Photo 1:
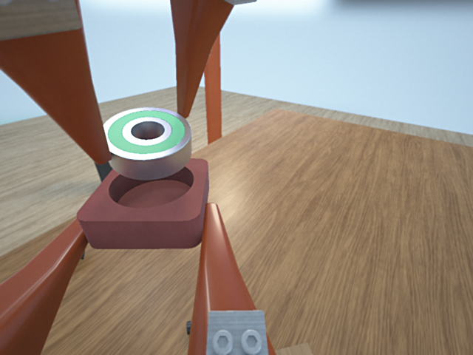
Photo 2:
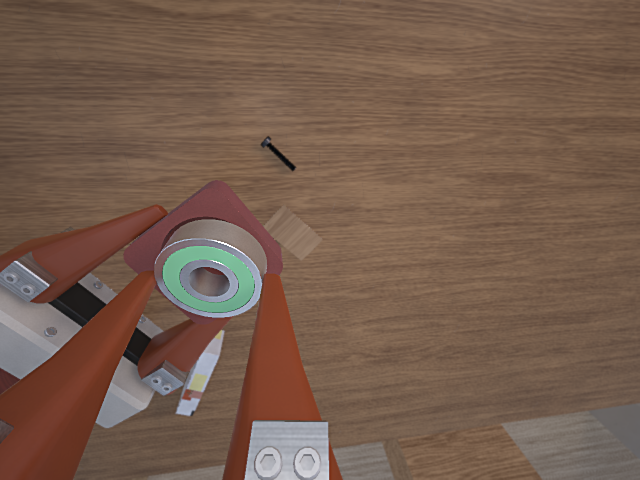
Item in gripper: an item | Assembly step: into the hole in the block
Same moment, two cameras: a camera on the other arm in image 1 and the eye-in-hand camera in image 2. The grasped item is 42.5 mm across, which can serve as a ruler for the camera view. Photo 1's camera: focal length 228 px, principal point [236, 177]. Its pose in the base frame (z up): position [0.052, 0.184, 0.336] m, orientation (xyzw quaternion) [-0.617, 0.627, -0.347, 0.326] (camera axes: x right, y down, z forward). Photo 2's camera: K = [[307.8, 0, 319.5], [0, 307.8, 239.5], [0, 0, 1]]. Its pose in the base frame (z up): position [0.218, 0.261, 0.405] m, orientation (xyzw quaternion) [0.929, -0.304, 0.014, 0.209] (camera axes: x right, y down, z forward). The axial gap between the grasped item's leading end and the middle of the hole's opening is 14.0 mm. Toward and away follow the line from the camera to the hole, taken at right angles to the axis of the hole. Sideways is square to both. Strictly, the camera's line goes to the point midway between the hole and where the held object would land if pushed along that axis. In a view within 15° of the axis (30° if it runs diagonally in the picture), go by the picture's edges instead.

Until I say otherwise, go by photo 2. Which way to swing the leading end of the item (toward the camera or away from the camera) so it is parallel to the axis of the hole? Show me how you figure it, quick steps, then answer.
Leading end at [218, 261]
10 mm back along its center line: [211, 276]
If it were straight, that would be at [214, 272]
The difference has a component of 5.5 px away from the camera
At about 2.18 px/mm, that's 5.5 / 2.18 = 2.5 mm
Its tail end leans asin(2.5 / 10) = 14° that way, so its leading end points toward the camera
=> away
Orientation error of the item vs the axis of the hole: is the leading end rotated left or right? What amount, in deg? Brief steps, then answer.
Leading end at [218, 261]
10 mm back along its center line: [211, 276]
If it were straight, that would be at [214, 272]
The difference has a component of 1.1 px left
At about 2.56 px/mm, that's 1.1 / 2.56 = 0.4 mm
Its tail end leans asin(0.4 / 10) = 2° that way, so its leading end points right
=> 2 deg right
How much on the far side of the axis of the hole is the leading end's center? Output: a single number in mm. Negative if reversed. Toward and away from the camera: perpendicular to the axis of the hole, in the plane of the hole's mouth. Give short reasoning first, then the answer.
Photo 2: leading end at [218, 261], hole at [209, 259]
Photo 1: leading end at [151, 150], hole at [153, 181]
Let g be the gap along the axis, d the offset away from photo 2's camera, and s the offset to the right in photo 2
s ≈ 3.9 mm
In photo 2 it looks -0.6 mm out along the axis: 0.47 g + 0.88 d - 0.02 s = -0.6
In photo 1 it looks 16.3 mm out along the axis: 0.84 g - 0.53 d + 0.09 s = 16.3
Solving: g = 13.9 mm, d = -8.0 mm
=> -8.0
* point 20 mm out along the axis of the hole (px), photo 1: [145, 147]
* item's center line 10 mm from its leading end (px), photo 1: [148, 135]
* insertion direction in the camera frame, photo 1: [-0.02, 0.84, 0.55]
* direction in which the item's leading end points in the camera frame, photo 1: [-0.13, 0.68, 0.72]
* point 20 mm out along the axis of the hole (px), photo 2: [200, 280]
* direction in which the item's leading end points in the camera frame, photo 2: [-0.01, -0.58, 0.82]
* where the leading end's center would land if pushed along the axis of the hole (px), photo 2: [222, 248]
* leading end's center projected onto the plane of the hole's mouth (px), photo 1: [156, 172]
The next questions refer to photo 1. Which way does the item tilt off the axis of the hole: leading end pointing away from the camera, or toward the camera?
away
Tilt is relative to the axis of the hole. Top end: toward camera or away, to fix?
away
